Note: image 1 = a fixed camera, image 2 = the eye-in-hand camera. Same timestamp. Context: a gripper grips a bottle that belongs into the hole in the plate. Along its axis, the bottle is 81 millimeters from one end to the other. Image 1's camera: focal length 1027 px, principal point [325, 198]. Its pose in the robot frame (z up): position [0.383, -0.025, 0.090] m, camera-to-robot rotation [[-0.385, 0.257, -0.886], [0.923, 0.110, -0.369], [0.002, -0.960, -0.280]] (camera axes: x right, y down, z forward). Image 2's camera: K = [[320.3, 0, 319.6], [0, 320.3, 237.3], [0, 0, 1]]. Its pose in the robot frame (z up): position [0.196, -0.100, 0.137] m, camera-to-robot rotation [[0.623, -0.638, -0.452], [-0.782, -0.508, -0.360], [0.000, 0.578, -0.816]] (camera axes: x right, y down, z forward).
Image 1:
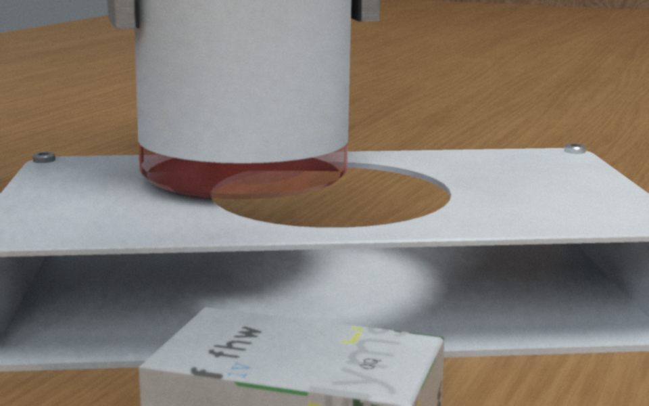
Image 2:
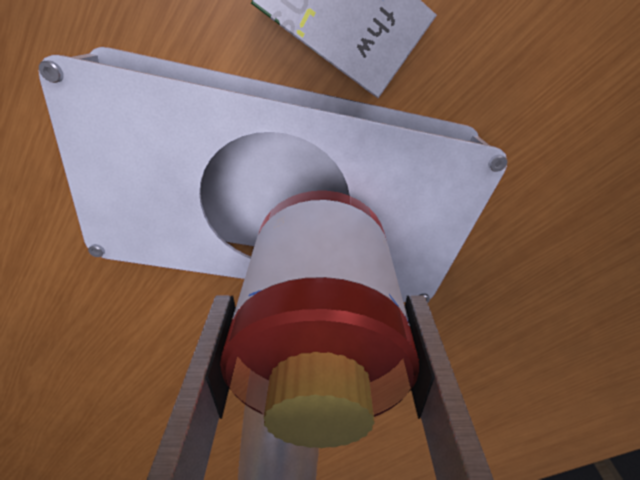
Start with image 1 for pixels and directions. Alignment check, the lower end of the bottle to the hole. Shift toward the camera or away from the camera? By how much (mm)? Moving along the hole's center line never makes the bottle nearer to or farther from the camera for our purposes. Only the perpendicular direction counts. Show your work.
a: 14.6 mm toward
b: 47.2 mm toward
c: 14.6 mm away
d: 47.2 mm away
Image 1: leading end at [244, 172], hole at [331, 191]
Image 2: leading end at [321, 245], hole at [275, 207]
Let g be the gap along the axis, d the offset away from image 1's camera, and s the offset to the right in image 1
s ≈ -24.7 mm
In image 1 it looks 5.3 mm out along the axis: 0.96 g + 0.27 d + 0.01 s = 5.3
In image 2 it looks 12.7 mm out along the axis: 0.51 g + 0.86 d + 0.03 s = 12.7
Solving: g = 1.7 mm, d = 14.6 mm
Answer: a

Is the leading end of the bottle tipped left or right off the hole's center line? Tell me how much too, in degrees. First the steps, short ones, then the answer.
Leading end at [244, 172]
30 mm back along its center line: [243, 70]
If it were straight, that would be at [242, 70]
The difference has a component of 1.4 px right
At about 3.53 px/mm, that's 1.4 / 3.53 = 0.4 mm
Its rear end leans asin(0.4 / 30) = 1° that way, so its leading end points left
Answer: left, 1 degree
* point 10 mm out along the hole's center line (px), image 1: [331, 156]
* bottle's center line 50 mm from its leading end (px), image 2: [320, 330]
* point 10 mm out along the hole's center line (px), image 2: [273, 218]
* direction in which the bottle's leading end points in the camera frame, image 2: [0.01, -0.58, 0.82]
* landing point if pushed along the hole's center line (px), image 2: [321, 243]
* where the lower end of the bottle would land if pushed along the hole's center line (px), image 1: [244, 178]

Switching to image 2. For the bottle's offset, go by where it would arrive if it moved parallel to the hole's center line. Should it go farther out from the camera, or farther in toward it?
Farther in toward the camera, 17.4 mm.

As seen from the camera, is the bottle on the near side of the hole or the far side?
far
